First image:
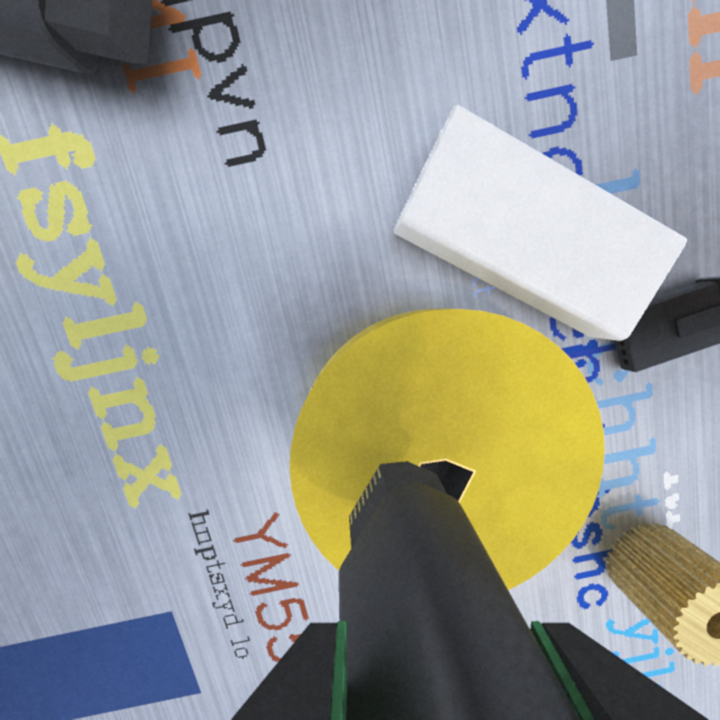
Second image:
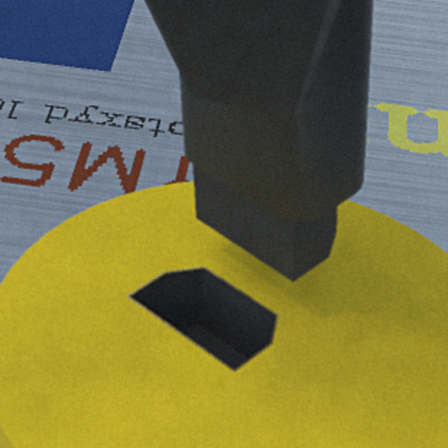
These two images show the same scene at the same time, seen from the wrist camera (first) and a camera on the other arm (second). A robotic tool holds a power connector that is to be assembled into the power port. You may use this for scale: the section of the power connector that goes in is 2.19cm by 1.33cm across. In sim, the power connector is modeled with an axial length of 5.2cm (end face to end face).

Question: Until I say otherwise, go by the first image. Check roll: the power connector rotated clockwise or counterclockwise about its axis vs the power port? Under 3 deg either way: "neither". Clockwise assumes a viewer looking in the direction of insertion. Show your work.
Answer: Across its tip, its midline runs from (364, 489) to (412, 509)
Matched to the power port, that would run from (363, 491) to (413, 508)
So it's rolled about 4° clockwise
=> clockwise
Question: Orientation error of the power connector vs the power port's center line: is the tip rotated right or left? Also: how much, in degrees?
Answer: left, 1 deg
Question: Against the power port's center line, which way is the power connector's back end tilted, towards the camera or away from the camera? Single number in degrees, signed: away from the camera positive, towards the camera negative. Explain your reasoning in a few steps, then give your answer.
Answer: Tip at (388, 499)
30 mm back along its center line: (423, 639)
If it were straight, that would be at (412, 623)
The difference has a component of 19.3 px away from the camera
At about 5.85 px/mm, that's 19.3 / 5.85 = 3.3 mm
Its back end leans asin(3.3 / 30) = 6° that way, so its tip points towards the camera
=> +6
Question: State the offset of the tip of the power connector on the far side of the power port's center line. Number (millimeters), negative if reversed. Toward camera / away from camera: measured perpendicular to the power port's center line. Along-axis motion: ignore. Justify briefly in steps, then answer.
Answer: The first image: tip at (388, 499), power port at (431, 498)
The second image: tip at (272, 230), power port at (210, 311)
Let g be the gap along the axis, d the offset away from the first image's camera, and s the offset to the right in the first image
s ≈ -10.4 mm
In the first image it looks -3.1 mm out along the axis: 0.57 g + 0.82 d + 0.08 s = -3.1
In the second image it looks 13.8 mm out along the axis: 0.74 g - 0.03 d - 0.68 s = 13.8
Solving: g = 8.7 mm, d = -8.8 mm
=> -8.8
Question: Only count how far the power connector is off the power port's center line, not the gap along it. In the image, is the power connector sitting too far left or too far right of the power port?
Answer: Left
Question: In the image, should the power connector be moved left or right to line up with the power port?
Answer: Right
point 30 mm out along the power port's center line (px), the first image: (474, 599)
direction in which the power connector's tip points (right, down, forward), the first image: [-0.08, -0.26, 0.96]
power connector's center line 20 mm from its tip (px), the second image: (272, 128)
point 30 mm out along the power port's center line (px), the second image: (225, 157)
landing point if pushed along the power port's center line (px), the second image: (267, 272)
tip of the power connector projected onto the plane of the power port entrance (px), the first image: (384, 479)
